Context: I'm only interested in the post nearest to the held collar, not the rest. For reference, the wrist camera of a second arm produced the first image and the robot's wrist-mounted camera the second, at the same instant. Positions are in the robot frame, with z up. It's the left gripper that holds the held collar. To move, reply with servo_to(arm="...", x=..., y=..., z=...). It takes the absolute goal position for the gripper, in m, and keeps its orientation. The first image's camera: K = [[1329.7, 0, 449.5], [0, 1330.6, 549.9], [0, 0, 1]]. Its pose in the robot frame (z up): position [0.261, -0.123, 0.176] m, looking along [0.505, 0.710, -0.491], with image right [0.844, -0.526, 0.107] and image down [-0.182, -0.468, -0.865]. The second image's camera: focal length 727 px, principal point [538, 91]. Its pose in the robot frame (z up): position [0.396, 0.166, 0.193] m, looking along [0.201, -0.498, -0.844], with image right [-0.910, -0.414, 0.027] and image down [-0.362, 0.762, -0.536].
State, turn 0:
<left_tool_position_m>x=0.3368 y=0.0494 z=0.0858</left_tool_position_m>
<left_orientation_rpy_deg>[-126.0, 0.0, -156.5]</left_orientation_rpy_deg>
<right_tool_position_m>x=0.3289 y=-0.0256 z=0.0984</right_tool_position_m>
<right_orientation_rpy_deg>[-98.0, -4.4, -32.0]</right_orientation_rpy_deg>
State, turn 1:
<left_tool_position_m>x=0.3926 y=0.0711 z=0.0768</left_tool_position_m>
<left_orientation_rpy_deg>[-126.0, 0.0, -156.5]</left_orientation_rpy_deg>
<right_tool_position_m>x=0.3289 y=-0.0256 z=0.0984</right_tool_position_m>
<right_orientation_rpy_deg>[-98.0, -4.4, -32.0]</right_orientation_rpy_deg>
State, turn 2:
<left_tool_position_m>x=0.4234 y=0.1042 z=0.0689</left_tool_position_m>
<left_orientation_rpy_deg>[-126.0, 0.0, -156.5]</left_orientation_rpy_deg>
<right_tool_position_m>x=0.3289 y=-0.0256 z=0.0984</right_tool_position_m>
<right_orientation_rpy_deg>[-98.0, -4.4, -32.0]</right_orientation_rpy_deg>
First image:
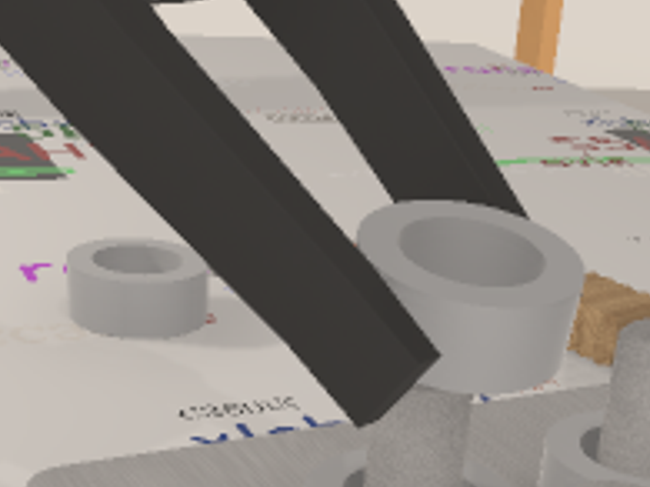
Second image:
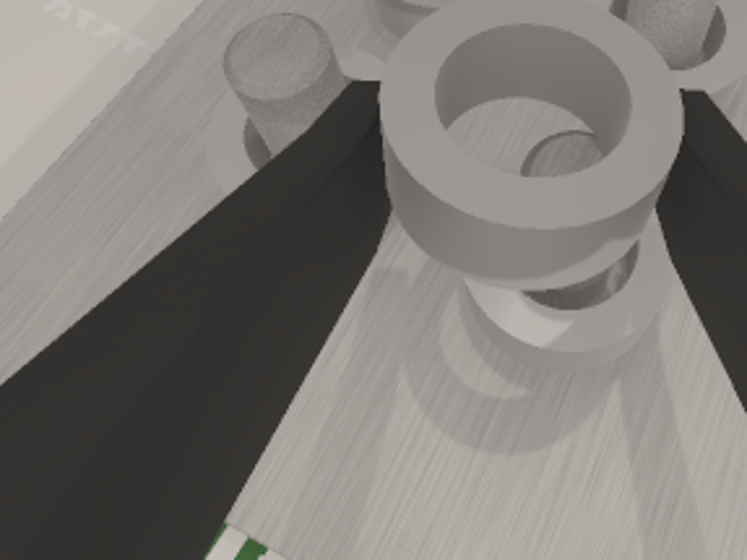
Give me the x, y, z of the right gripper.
x=0.3289 y=-0.0256 z=0.0984
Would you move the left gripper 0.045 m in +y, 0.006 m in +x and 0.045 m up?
servo_to(arm="left", x=0.4294, y=0.1492, z=0.1139)
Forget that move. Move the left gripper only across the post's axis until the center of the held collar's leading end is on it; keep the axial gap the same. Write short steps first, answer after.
Now at x=0.4234 y=0.1042 z=0.0689
Move by x=-0.0098 y=-0.0041 z=0.0000
x: 0.4234 - 0.0098 = 0.4136
y: 0.1042 - 0.0041 = 0.1001
z: 0.0689 + 0.0000 = 0.0689
=> servo_to(arm="left", x=0.4136, y=0.1001, z=0.0689)
